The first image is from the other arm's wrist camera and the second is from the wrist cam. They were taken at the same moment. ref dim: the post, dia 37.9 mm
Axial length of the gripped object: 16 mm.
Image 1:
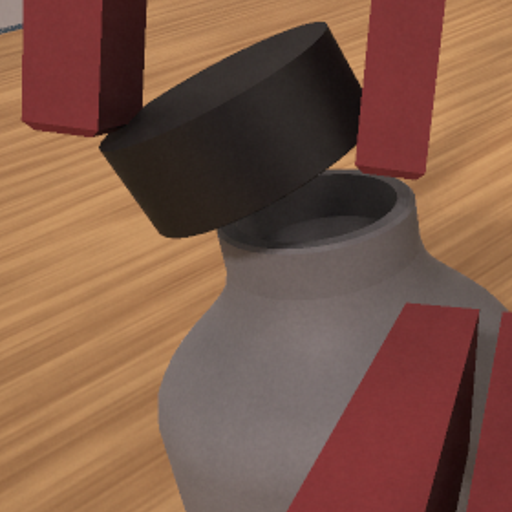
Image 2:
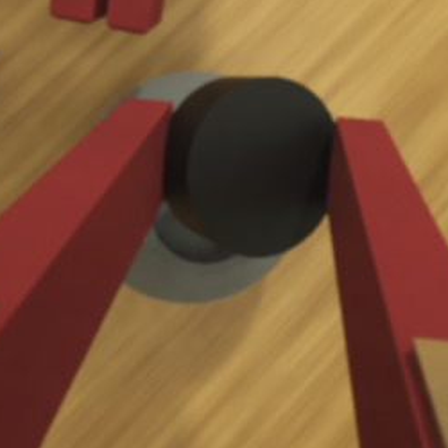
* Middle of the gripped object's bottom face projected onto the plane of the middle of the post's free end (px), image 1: (282, 241)

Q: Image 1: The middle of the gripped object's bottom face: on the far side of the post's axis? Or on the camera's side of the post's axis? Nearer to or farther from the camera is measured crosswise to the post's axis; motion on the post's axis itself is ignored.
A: Camera's side
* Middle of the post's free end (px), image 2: (208, 207)

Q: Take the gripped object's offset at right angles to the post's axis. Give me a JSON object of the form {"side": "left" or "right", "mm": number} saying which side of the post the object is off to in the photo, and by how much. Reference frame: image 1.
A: {"side": "left", "mm": 7.2}

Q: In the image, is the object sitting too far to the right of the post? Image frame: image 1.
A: No
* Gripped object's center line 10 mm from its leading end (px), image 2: (256, 163)
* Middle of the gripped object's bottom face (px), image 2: (235, 158)
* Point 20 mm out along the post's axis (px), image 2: (218, 221)
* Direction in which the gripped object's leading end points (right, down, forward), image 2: [-0.54, -0.05, 0.84]

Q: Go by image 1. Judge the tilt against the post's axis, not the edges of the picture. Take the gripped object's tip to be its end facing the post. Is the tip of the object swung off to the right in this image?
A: Yes.

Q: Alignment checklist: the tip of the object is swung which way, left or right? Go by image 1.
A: right
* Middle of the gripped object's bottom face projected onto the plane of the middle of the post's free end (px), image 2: (227, 153)
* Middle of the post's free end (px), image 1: (316, 205)
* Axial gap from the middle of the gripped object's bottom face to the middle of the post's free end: 13.8 mm
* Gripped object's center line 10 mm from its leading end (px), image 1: (235, 117)
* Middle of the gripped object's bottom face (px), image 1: (267, 169)
